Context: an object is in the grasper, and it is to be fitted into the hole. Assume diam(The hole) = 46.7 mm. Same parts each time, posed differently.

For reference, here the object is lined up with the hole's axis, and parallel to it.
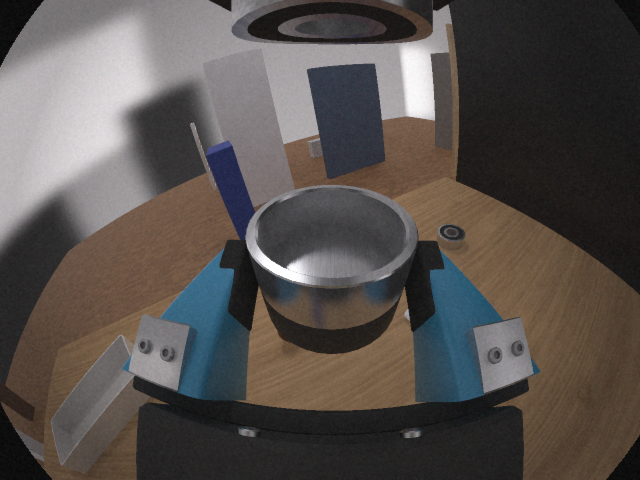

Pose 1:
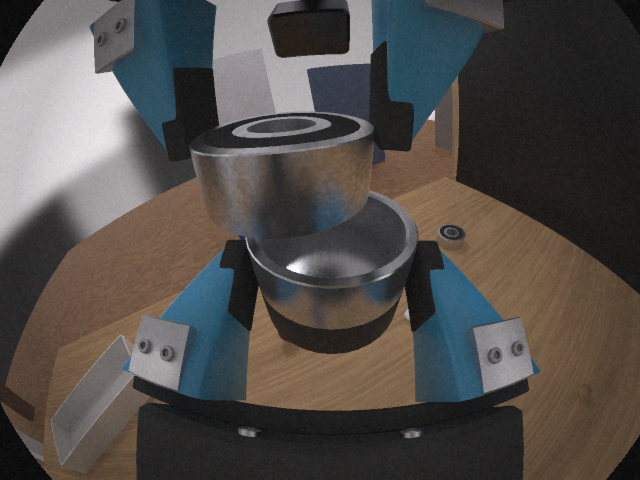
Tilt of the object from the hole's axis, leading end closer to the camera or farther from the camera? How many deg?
2.2° farther
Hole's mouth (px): (332, 220)
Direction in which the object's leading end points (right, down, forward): [-0.01, 0.78, 0.63]

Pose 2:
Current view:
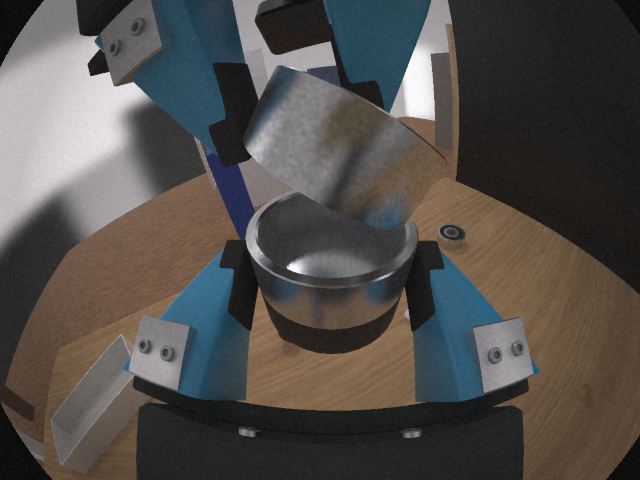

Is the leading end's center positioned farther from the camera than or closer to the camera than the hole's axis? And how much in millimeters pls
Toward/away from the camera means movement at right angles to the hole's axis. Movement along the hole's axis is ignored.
4.6 mm closer

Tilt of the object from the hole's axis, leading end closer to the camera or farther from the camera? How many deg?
5.4° closer
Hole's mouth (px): (332, 220)
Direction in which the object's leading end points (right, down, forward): [-0.48, 0.75, 0.46]

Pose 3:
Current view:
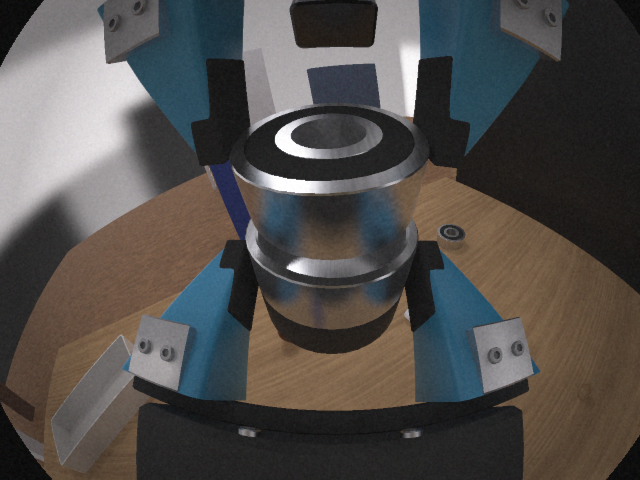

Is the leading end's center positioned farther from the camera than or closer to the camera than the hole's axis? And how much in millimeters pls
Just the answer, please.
2.3 mm closer

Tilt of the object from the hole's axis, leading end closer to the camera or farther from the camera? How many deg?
13.3° farther
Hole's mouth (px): (332, 220)
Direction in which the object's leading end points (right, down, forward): [0.05, 0.64, 0.77]

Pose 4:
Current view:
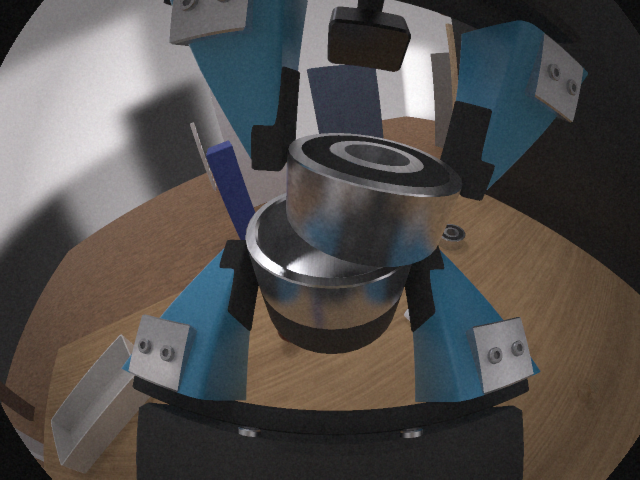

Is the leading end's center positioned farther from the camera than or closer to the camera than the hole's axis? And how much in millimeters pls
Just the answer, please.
1.2 mm closer
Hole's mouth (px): (332, 220)
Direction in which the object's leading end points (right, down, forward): [-0.10, 0.79, 0.60]

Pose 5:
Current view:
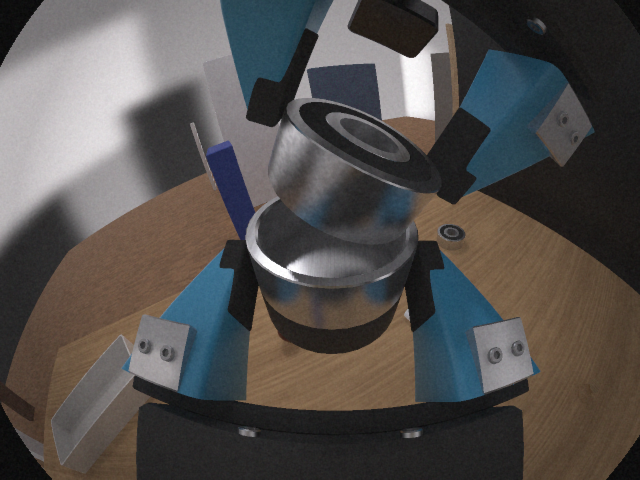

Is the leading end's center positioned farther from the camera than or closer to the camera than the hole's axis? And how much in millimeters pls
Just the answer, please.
4.3 mm farther

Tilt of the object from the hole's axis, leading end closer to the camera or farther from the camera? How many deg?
9.7° farther
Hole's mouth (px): (332, 220)
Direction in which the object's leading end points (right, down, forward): [-0.37, 0.63, 0.68]
